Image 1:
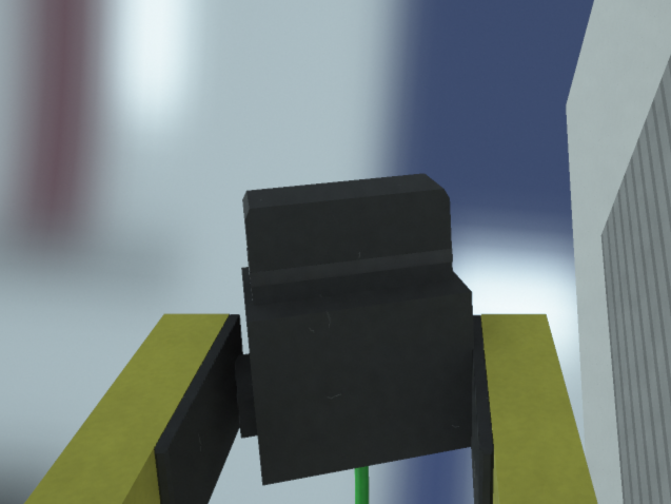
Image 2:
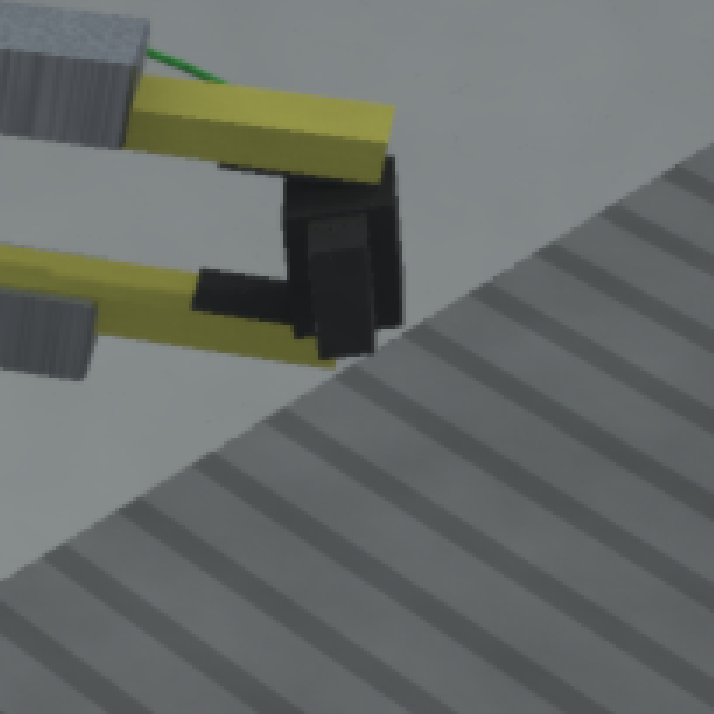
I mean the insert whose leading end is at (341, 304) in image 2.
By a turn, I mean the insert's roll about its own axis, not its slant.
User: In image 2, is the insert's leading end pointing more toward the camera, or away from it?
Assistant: Toward
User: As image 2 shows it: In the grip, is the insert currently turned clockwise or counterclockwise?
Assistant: Counterclockwise
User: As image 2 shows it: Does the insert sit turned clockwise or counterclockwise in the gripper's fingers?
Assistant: Counterclockwise
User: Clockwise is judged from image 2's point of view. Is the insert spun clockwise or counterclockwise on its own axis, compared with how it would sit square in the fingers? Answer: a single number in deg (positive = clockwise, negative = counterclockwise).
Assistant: -15
